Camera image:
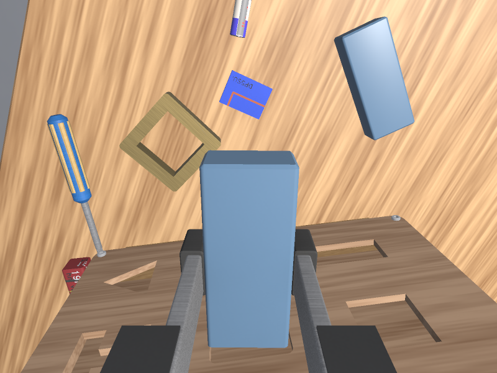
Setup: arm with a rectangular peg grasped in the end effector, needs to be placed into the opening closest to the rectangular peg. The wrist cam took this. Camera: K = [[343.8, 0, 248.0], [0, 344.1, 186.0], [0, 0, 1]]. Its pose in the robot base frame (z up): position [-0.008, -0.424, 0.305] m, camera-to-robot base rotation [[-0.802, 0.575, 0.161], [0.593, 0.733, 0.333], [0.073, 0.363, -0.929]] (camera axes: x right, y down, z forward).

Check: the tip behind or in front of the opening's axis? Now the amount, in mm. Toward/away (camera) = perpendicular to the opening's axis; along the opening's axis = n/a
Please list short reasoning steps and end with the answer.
Tip at x=247, y=331, opening at x=249, y=338
Gap along the axis ≈ 3.7 mm
Pushed straight in, it lands at x=248, y=338
Its miss has a component of 0.2 px toward the viewer
Scale that way ≈ 1.83 px/mm
Offset = 0.2 / 1.83 = 0.1 mm
Answer: In front, 0.1 mm
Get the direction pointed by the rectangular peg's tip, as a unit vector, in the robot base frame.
[0.60, 0.80, 0.00]
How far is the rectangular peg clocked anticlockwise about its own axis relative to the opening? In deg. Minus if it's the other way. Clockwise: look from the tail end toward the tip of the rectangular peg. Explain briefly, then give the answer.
Across its tip, its midline runs from x=212, y=331 to x=283, y=332
Matched to the opening, that would run from x=212, y=333 to x=282, y=330
So it's rolled about 4° clockwise
Answer: -4
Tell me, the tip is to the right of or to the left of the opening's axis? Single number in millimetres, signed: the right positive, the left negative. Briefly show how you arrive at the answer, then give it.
Tip at x=247, y=331, opening at x=249, y=338
Gap along the axis ≈ 3.7 mm
Pushed straight in, it lands at x=248, y=338
Its miss has a component of 1.0 px to the left
Scale that way ≈ 2.35 px/mm
Offset = 1.0 / 2.35 = 0.4 mm
Answer: -0.4
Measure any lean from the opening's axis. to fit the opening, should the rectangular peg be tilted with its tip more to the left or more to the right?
right
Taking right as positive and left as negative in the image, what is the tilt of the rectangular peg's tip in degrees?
-6°
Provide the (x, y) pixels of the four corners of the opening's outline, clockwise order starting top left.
x=210, y=325, x=285, y=315, x=294, y=352, x=209, y=364
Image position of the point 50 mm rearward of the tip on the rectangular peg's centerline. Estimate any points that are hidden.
x=248, y=226
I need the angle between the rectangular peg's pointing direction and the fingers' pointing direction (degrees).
90°
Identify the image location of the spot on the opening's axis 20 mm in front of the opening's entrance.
x=245, y=300
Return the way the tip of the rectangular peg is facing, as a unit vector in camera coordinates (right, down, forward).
[-0.01, 0.93, 0.36]
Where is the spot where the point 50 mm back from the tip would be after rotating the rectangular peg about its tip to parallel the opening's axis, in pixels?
x=234, y=227
